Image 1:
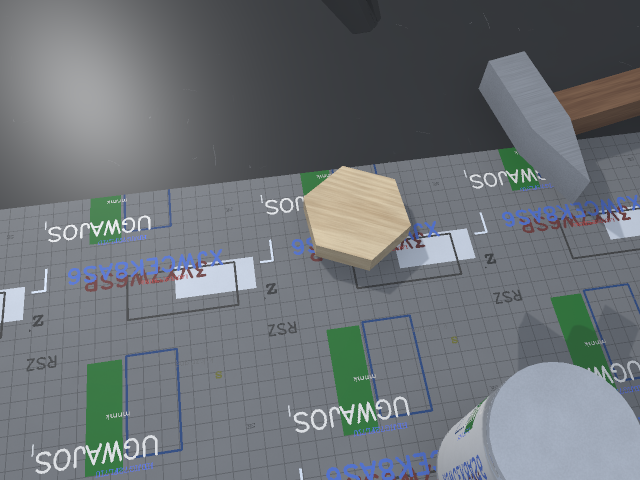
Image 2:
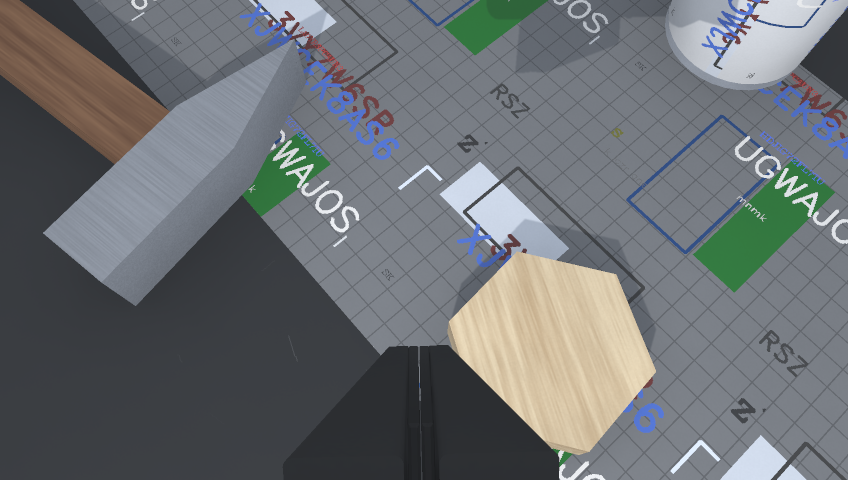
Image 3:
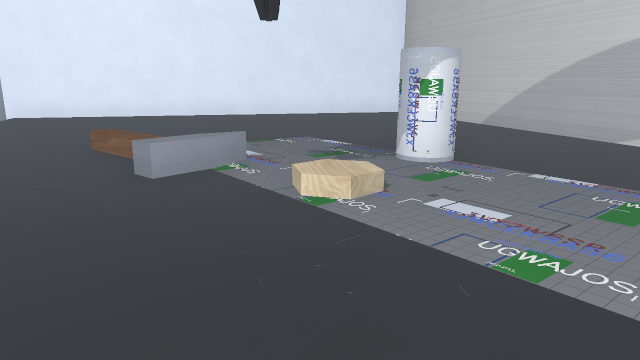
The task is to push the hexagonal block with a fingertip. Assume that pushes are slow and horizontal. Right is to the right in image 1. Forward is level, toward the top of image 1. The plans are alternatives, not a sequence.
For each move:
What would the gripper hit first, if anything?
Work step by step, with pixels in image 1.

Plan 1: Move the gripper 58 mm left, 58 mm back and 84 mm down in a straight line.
Path of the gripper's tip: [367, 27] to [272, 188]
Height above the table: 131 mm to 46 mm
Nothing is in the way.
Answer: Nothing

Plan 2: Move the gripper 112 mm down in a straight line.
Path of the gripper's tip: [367, 27] to [354, 142]
Height above the table: 131 mm to 19 mm
Nothing is in the way.
Answer: Nothing
